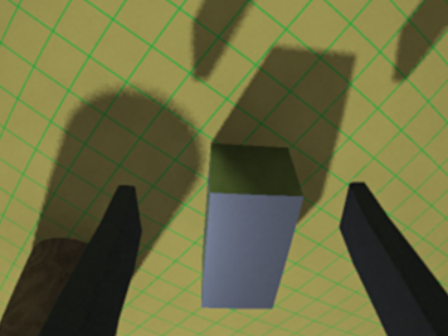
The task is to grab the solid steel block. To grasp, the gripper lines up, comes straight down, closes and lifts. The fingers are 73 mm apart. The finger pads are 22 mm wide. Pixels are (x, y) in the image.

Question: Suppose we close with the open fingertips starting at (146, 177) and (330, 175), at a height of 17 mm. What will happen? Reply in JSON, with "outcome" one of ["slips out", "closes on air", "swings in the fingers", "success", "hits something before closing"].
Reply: {"outcome": "success"}
